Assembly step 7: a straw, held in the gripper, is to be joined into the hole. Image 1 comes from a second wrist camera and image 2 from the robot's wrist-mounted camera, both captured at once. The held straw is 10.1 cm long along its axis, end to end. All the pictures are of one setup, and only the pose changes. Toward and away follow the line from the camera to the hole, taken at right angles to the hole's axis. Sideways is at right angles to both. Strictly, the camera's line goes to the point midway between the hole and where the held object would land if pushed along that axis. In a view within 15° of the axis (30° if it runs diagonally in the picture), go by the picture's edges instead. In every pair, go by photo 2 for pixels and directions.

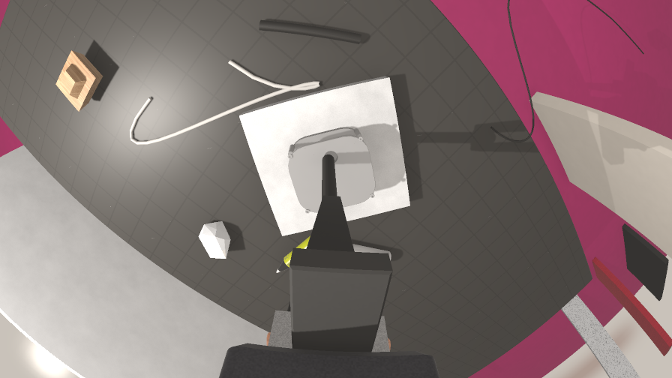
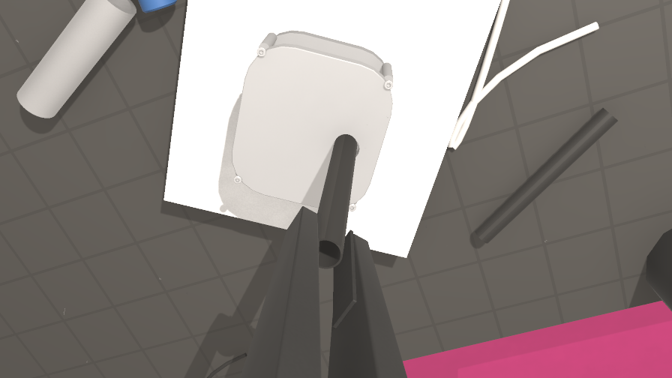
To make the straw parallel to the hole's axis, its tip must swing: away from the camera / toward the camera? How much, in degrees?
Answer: toward, 3°
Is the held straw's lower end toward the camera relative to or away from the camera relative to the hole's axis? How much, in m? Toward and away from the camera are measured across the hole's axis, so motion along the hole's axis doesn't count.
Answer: toward, 0.0028 m
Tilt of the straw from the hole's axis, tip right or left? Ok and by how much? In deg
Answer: right, 2°
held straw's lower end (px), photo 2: (345, 145)
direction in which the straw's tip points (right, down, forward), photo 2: [0.08, -0.41, 0.91]

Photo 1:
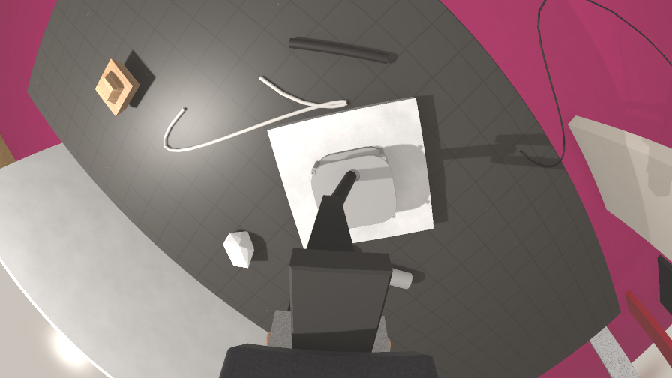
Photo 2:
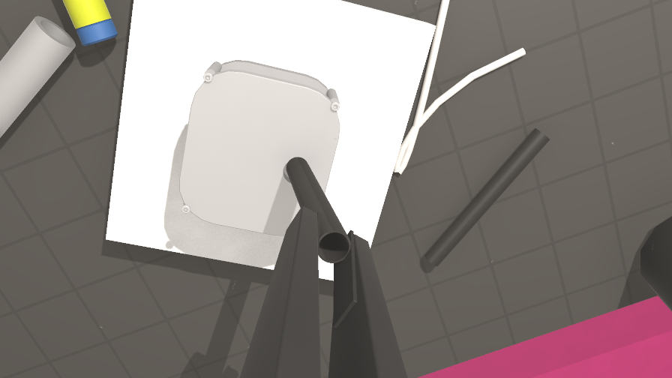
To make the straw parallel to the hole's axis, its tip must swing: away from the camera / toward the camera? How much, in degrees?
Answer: toward, 5°
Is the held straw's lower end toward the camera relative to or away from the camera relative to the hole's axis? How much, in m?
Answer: toward, 0.0024 m
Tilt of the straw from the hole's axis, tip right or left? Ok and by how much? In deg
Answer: left, 6°
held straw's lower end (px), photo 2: (297, 168)
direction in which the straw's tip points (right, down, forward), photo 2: [-0.18, -0.28, 0.94]

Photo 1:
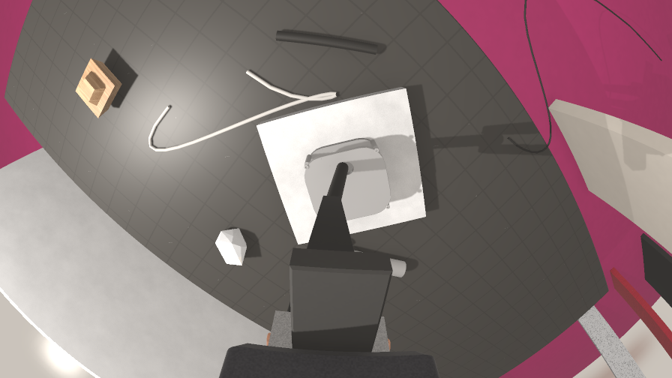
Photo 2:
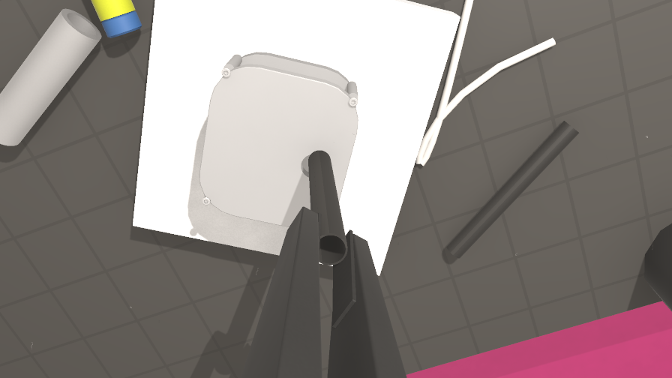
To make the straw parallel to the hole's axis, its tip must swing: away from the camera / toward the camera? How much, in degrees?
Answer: toward, 6°
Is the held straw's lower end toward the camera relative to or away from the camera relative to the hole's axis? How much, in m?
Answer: toward, 0.0033 m
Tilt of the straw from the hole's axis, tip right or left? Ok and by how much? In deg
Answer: left, 3°
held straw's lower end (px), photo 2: (319, 161)
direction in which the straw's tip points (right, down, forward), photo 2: [-0.06, -0.32, 0.95]

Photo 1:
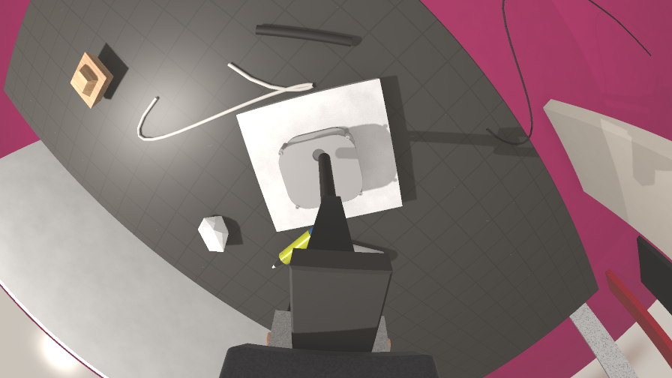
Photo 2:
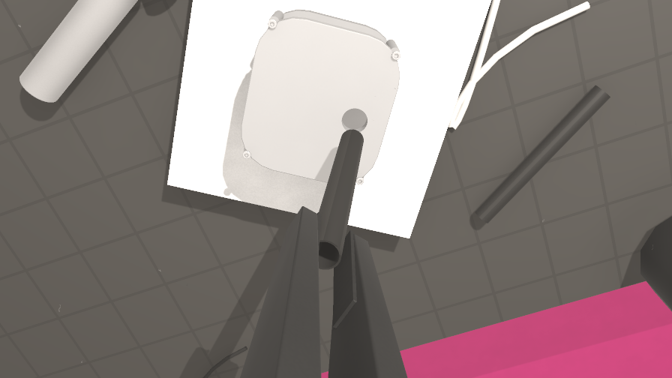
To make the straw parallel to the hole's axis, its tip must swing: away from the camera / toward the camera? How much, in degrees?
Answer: away, 1°
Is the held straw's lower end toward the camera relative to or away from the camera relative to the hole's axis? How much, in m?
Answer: away, 0.0052 m
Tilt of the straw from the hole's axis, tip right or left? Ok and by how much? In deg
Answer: right, 6°
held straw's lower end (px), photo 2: (352, 140)
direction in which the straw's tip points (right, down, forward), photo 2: [0.11, -0.43, 0.90]

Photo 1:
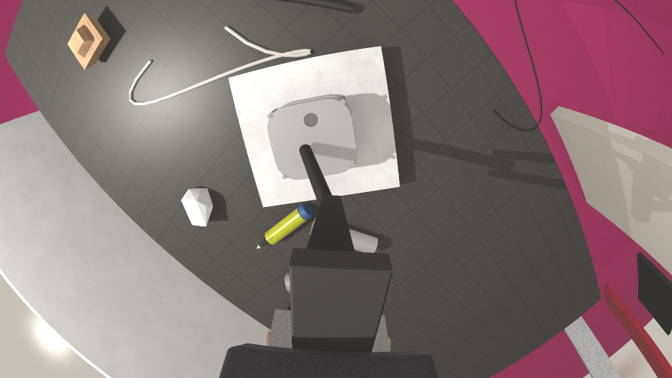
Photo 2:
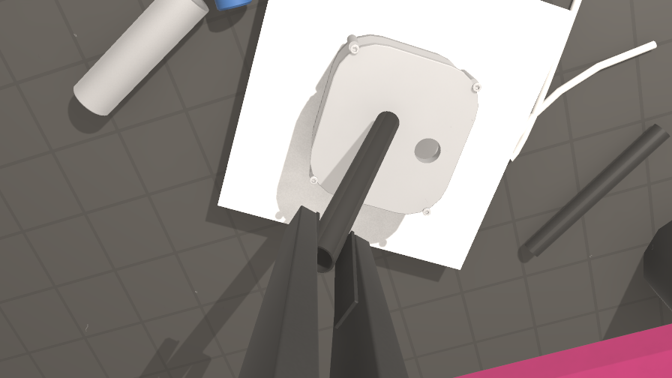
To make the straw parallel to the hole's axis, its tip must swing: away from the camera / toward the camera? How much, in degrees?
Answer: away, 2°
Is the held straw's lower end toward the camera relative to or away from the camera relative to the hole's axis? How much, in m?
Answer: toward, 0.0233 m
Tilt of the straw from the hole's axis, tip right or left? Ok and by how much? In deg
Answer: right, 20°
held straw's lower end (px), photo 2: (387, 122)
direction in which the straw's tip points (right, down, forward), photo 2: [0.29, -0.52, 0.80]
